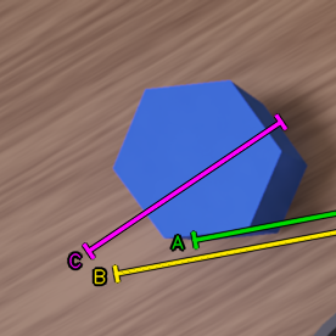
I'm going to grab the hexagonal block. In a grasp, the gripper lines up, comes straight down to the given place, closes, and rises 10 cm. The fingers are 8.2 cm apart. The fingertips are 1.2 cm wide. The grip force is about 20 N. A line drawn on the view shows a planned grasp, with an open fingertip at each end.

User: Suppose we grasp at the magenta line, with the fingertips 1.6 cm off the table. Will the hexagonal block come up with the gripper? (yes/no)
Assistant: yes
